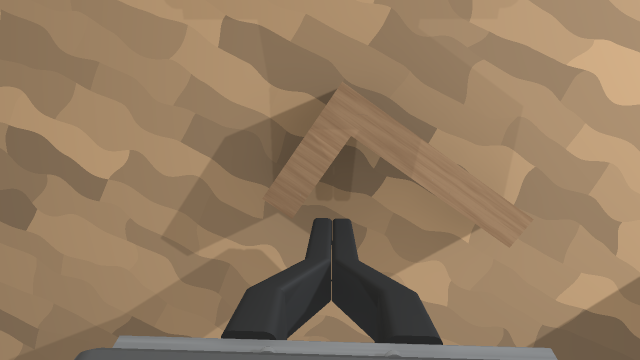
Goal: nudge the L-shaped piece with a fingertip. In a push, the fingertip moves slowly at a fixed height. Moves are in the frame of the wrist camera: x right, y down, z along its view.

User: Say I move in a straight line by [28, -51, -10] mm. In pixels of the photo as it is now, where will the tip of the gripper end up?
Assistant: [399, 123]

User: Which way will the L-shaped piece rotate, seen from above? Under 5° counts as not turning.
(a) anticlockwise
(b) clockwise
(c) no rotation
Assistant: b
